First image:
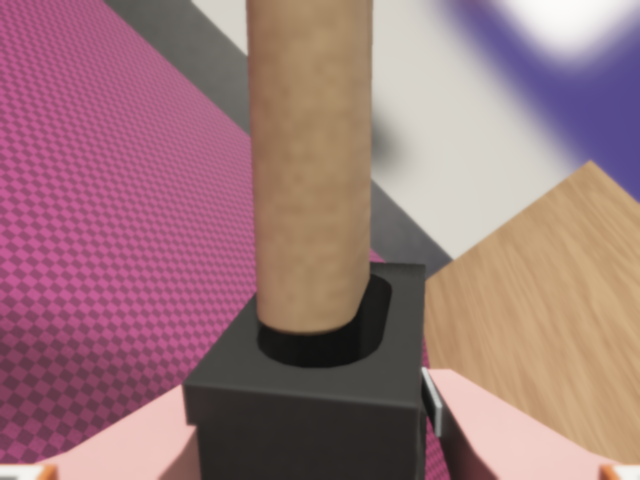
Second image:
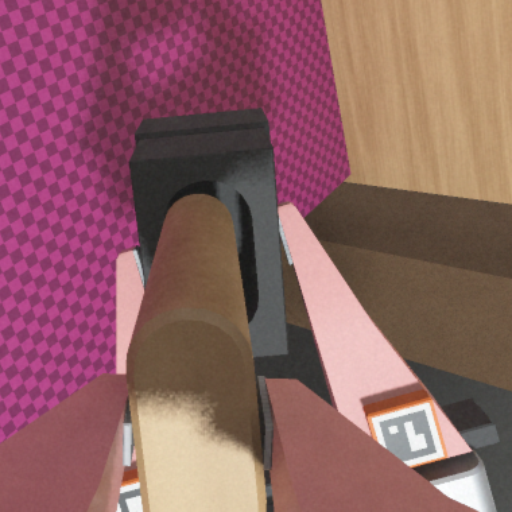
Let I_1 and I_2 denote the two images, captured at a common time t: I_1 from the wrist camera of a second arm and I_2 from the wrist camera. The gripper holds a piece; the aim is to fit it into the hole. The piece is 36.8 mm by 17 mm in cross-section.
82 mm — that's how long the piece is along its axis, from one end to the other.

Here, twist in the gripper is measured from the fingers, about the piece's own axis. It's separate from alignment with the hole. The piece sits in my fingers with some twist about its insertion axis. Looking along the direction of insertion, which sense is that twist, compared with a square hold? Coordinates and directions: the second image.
Counterclockwise
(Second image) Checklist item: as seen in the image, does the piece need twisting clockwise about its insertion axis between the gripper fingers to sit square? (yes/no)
Yes
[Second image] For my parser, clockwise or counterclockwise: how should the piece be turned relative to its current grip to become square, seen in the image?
clockwise
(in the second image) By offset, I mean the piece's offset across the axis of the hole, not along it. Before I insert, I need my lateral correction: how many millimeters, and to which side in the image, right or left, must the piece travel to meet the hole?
2.2 mm, right
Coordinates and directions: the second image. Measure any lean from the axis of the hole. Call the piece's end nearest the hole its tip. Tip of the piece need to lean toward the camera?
Yes
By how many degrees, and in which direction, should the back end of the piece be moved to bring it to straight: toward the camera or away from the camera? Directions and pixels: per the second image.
4°, away from the camera
